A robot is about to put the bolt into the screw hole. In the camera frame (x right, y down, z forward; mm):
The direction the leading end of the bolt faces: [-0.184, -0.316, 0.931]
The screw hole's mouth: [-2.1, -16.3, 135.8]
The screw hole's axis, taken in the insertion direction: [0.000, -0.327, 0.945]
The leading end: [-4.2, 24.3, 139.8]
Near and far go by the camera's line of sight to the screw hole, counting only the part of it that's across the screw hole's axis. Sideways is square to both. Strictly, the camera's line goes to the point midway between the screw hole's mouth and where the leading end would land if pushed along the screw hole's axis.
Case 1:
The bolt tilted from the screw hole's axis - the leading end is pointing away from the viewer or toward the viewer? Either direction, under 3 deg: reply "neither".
neither
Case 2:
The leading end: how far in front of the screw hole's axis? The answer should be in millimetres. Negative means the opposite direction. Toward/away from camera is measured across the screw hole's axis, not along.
-39.8
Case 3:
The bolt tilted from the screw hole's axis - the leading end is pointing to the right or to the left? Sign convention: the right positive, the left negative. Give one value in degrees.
-10.6
